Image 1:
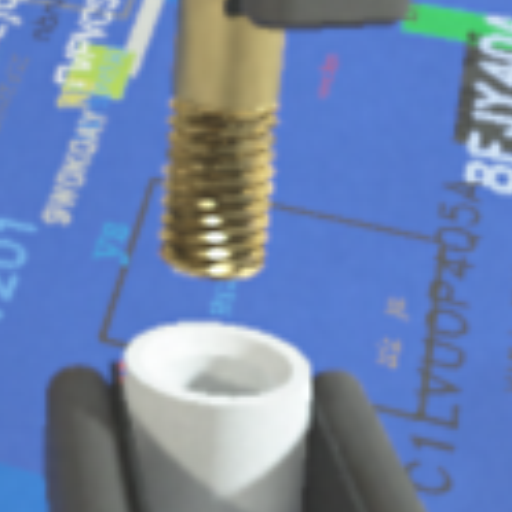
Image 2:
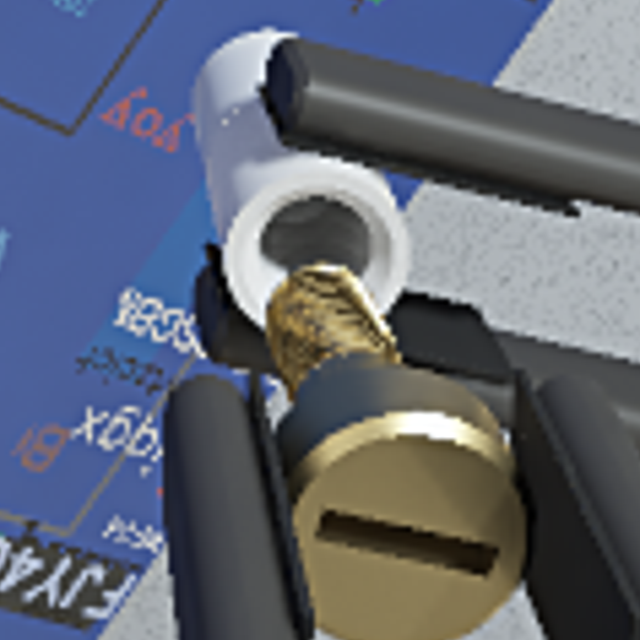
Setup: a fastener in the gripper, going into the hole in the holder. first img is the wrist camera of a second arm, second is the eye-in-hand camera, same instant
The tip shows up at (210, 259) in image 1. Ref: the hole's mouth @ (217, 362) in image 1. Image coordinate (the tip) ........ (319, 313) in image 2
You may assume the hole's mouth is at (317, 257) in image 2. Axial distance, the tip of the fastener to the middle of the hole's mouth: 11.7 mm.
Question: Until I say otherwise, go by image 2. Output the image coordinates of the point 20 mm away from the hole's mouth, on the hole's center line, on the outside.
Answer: (345, 345)
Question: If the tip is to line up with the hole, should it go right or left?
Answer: Right
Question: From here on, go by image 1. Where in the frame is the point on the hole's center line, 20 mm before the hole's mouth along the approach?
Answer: (227, 192)
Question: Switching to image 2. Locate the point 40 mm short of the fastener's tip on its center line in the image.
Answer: (401, 529)
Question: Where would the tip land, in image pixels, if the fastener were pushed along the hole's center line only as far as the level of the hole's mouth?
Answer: (303, 263)
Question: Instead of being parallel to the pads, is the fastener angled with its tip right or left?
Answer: Left
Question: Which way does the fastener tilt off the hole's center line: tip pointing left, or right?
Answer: Left
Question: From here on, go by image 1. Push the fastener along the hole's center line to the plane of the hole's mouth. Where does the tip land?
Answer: (205, 357)
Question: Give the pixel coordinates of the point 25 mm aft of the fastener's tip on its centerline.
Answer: (228, 43)
